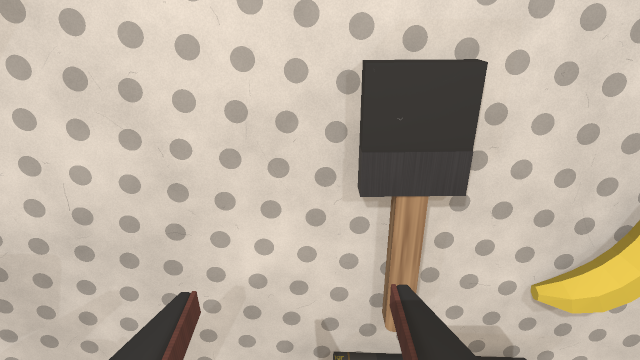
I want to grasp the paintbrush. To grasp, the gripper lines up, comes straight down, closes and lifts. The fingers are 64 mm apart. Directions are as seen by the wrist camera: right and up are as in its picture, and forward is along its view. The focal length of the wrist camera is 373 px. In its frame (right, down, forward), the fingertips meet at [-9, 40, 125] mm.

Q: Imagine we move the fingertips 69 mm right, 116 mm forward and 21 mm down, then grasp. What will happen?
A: It's held firmly, and lifts cleanly.
